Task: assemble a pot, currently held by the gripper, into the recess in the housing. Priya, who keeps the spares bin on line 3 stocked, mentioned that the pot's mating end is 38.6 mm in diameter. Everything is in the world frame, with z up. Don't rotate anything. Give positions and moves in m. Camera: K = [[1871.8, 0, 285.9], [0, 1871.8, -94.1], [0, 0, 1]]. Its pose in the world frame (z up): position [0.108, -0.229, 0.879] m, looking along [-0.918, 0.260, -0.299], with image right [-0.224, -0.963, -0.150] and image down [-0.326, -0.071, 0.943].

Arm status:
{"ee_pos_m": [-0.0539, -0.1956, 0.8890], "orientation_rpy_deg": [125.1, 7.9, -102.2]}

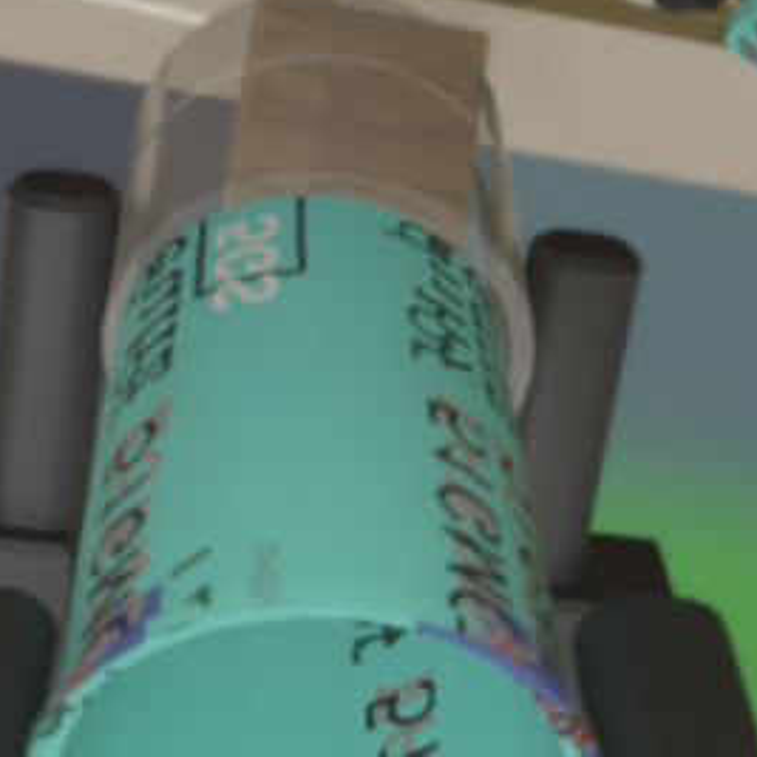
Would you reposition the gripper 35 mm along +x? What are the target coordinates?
[-0.0189, -0.1956, 0.8890]
